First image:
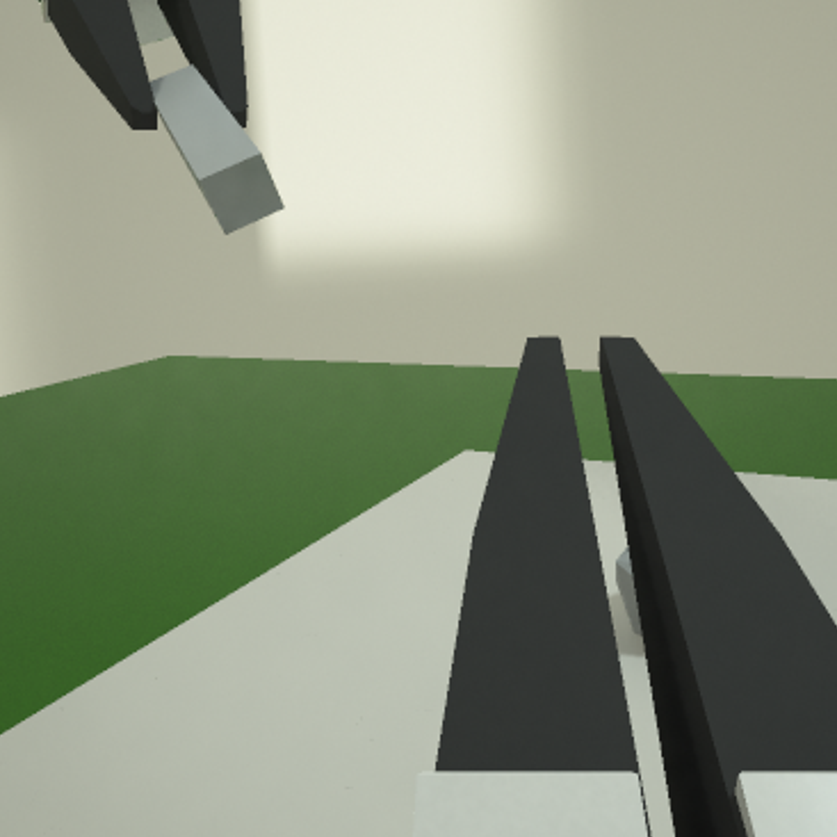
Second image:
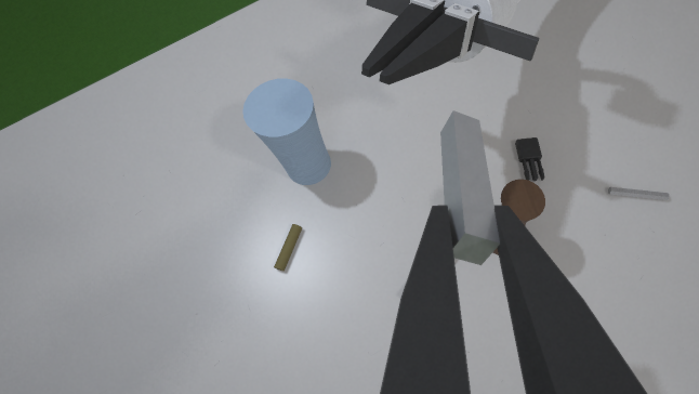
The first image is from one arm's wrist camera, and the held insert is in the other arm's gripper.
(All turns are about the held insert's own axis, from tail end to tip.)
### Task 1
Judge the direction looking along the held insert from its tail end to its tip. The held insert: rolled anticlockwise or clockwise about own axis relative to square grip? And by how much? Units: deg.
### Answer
clockwise, 24°
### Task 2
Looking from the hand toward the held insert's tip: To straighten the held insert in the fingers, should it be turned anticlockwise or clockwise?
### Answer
anticlockwise
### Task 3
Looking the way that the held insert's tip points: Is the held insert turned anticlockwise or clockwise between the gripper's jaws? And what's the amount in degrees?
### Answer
clockwise, 24°
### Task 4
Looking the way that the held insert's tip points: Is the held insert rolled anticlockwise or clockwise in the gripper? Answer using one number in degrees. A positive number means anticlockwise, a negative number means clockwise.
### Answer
-24
